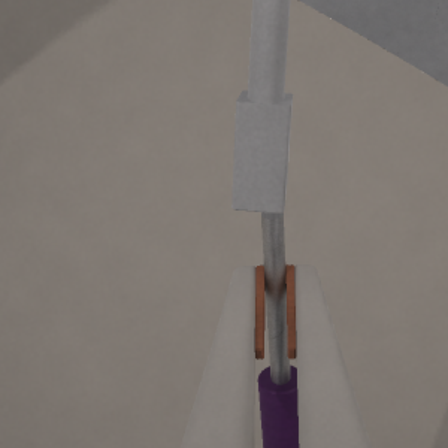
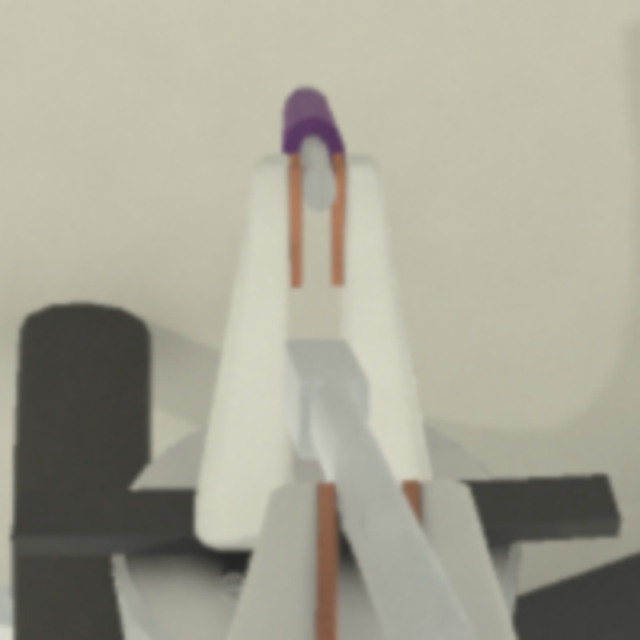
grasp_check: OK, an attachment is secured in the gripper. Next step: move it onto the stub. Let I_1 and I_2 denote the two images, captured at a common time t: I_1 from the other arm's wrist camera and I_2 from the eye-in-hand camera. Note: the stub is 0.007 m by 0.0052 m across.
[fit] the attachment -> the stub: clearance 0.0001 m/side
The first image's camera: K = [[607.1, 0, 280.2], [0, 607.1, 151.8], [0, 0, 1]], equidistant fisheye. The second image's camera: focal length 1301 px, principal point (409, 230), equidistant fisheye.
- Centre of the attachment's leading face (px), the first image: (260, 201)
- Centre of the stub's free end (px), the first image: (272, 214)
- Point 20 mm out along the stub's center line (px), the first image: (268, 130)
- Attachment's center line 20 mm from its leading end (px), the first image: (265, 95)
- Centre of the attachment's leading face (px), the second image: (315, 375)
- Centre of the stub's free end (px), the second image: (319, 189)
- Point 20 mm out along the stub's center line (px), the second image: (323, 210)
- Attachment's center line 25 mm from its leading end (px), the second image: (339, 432)
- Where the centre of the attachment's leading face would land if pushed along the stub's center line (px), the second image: (313, 353)
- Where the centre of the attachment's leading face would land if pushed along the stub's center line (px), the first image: (263, 261)
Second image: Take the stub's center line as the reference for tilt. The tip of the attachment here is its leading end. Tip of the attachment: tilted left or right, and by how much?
Left by 6°
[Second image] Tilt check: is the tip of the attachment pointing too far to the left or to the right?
left
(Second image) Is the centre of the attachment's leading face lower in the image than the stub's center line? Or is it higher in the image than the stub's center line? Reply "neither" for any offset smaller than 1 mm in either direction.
Lower
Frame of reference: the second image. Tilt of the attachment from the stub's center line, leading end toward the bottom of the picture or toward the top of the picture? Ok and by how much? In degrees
Up, 1 degree
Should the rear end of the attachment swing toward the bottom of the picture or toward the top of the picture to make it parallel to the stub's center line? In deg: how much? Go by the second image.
Up, 1 degree
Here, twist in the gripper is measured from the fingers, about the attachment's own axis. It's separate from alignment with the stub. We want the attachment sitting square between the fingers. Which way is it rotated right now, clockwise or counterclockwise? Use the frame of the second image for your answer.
Right now it's rotated clockwise, by 5°.
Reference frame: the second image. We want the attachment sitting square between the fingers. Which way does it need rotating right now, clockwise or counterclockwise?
It needs rotating counterclockwise, by 5°.
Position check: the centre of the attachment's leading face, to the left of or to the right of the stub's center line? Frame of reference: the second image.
Left
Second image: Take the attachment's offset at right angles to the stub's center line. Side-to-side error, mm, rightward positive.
-1.3 mm
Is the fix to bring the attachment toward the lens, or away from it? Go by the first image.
Away from the lens, 25.7 mm.
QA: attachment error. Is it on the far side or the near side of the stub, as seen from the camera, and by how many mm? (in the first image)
Near side, 25.7 mm
